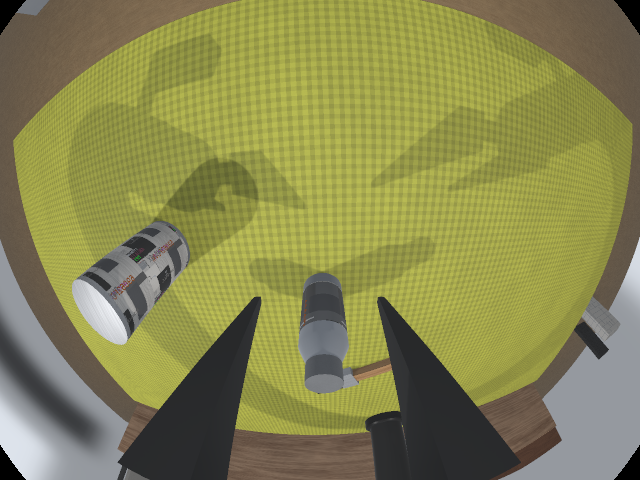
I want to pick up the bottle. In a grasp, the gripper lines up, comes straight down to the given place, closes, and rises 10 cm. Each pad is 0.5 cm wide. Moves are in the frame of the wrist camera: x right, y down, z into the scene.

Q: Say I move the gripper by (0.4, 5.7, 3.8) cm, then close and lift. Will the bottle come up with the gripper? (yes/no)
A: yes

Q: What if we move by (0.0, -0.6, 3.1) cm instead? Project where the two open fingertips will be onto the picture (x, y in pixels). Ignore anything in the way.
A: (271, 279) and (367, 280)

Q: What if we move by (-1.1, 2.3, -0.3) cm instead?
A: (244, 336) and (358, 338)
